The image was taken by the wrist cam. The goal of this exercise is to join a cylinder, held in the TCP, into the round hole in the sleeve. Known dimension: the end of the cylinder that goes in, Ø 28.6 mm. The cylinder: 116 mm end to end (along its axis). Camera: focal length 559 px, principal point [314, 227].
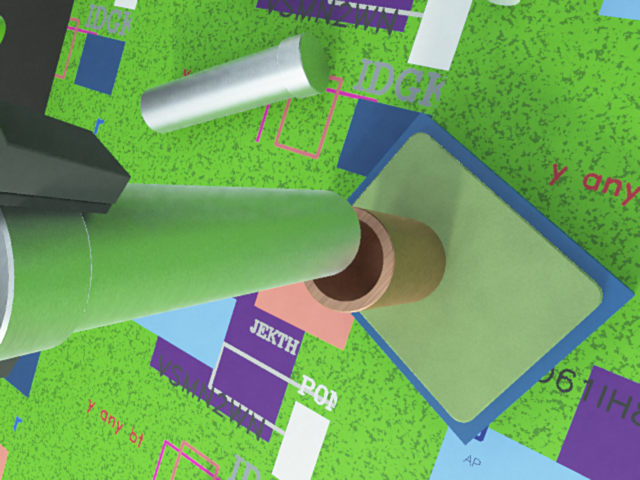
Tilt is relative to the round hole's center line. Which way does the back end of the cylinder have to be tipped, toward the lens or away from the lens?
Toward the lens

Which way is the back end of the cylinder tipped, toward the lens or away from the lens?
Away from the lens

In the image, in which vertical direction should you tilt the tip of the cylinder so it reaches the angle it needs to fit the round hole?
Down

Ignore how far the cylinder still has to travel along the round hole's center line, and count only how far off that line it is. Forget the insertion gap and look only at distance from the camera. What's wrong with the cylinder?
Too far from the camera.

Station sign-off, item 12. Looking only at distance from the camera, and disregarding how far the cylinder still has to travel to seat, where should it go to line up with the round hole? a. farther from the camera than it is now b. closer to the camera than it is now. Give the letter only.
b

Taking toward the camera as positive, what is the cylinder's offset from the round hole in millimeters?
-1.4 mm

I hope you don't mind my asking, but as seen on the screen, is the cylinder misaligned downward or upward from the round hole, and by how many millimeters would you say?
Upward, 8.5 mm
